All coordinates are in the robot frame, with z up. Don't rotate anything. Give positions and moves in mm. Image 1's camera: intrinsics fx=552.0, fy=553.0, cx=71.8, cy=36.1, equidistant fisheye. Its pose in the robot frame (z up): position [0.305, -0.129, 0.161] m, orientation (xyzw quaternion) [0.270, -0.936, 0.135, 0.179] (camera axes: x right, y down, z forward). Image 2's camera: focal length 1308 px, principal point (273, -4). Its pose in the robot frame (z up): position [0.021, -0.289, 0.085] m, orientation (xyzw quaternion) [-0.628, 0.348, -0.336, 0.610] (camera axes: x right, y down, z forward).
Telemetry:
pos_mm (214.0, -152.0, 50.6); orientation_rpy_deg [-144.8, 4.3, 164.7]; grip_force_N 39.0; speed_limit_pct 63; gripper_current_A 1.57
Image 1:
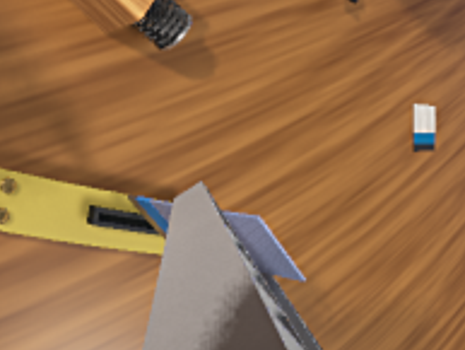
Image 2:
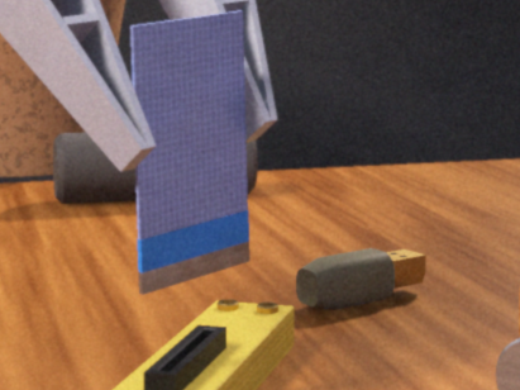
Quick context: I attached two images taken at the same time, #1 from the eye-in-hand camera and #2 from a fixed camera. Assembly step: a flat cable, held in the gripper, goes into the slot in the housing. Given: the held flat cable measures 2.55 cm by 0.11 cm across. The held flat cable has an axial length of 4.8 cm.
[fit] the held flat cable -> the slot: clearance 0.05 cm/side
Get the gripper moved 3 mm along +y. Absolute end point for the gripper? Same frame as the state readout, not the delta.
(214.0, -149.0, 50.6)

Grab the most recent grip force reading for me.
39.0 N
